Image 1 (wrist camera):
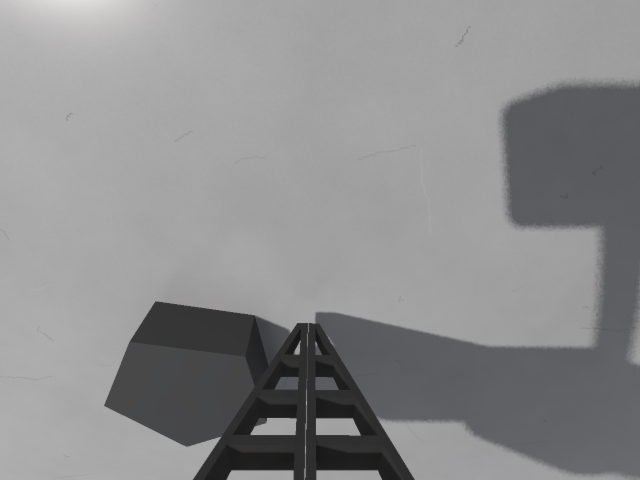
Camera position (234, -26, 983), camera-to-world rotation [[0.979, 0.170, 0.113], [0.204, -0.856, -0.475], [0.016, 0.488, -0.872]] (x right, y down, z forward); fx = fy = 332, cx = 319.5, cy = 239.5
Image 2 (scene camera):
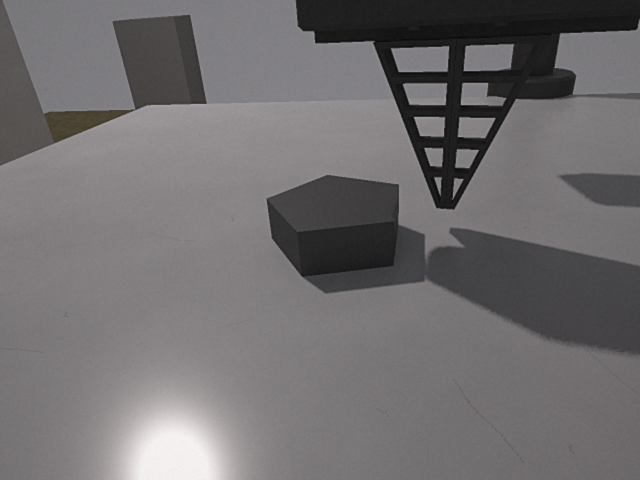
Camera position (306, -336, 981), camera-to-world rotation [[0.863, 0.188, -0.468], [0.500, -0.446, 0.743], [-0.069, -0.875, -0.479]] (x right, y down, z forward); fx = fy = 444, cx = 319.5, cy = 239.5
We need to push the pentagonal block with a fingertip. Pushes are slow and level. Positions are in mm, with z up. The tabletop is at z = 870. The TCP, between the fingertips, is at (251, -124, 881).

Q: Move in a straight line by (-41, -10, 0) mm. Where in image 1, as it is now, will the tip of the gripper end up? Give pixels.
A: (205, 332)

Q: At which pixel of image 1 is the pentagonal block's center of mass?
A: (196, 375)

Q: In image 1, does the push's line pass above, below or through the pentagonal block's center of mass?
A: Above it

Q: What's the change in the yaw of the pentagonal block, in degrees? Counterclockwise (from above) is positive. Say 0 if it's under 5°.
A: 28
